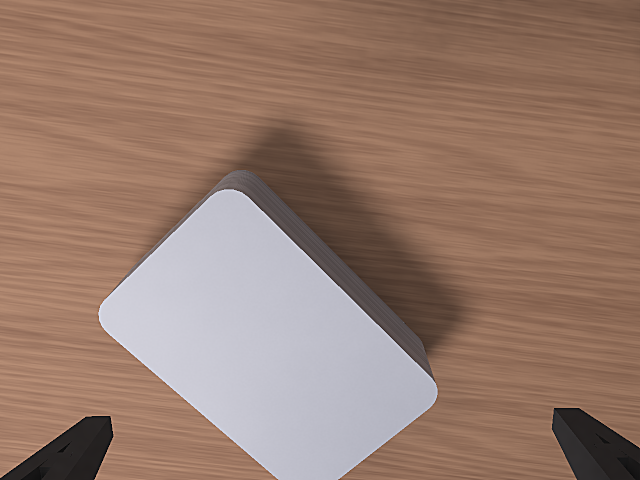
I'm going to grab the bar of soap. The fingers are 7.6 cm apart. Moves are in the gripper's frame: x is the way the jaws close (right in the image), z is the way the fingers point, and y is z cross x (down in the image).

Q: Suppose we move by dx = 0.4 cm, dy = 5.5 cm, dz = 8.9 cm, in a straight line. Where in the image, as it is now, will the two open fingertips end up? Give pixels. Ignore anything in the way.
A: [230, 408] and [456, 404]

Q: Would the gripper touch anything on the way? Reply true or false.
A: true

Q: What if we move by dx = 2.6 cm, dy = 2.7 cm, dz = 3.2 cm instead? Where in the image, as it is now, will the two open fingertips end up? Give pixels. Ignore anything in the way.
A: [281, 441] and [606, 435]

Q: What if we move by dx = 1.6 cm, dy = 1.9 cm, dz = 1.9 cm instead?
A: [226, 448] and [586, 442]

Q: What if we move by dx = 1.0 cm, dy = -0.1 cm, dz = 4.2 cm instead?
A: [212, 316] and [531, 310]
